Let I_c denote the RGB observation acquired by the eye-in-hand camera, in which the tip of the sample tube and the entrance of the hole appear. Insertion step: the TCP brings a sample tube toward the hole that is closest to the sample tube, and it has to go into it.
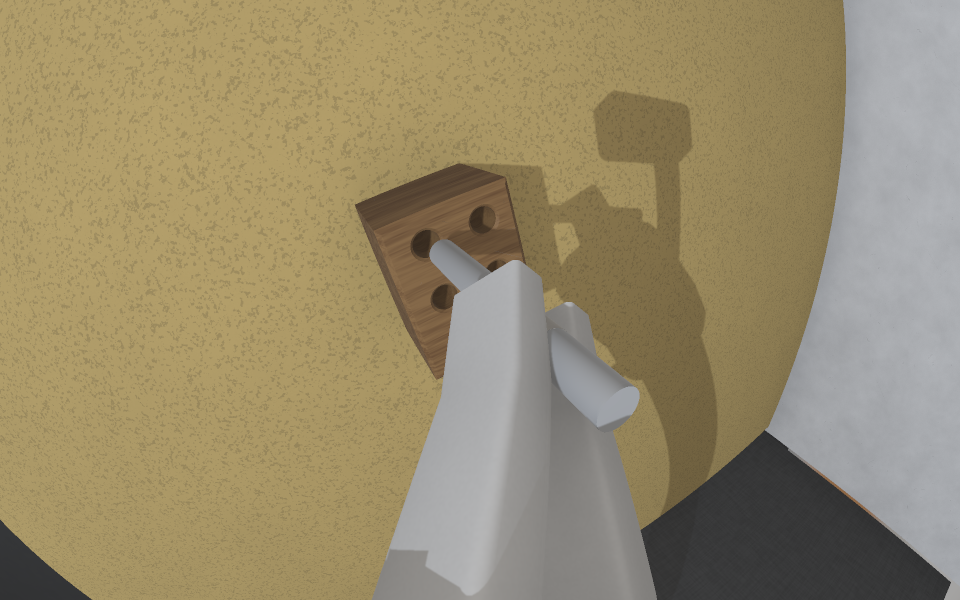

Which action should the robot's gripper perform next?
Move the sample tube 2.1 mm to the left. Then push it straight in.
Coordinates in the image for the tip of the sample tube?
(442, 252)
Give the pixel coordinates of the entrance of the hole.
(427, 244)
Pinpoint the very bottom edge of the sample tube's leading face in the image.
(442, 264)
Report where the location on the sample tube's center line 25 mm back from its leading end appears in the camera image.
(474, 281)
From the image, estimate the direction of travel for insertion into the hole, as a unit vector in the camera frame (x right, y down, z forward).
[-0.43, -0.40, 0.81]
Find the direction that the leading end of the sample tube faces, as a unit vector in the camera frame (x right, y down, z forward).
[-0.43, -0.40, 0.81]
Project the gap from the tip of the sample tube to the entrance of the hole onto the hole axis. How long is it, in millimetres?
8.4 mm
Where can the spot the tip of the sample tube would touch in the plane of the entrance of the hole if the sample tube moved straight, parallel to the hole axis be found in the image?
(433, 244)
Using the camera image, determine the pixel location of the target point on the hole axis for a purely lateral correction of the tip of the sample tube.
(435, 252)
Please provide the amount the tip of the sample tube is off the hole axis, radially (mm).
2.1 mm
